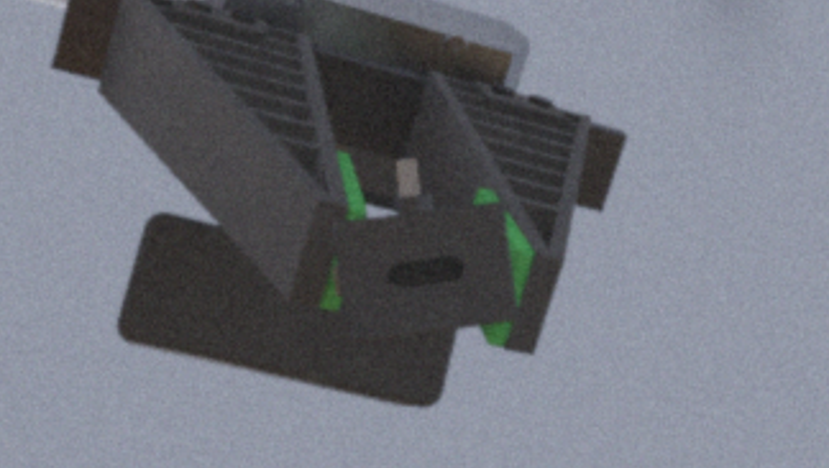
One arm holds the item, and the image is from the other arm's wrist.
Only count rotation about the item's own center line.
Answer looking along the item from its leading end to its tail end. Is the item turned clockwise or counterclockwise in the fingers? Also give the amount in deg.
21° counterclockwise
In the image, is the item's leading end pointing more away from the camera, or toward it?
Toward
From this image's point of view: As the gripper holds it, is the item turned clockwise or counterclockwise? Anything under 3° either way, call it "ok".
Counterclockwise
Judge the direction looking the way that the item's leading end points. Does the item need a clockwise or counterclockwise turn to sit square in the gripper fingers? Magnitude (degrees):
21° counterclockwise
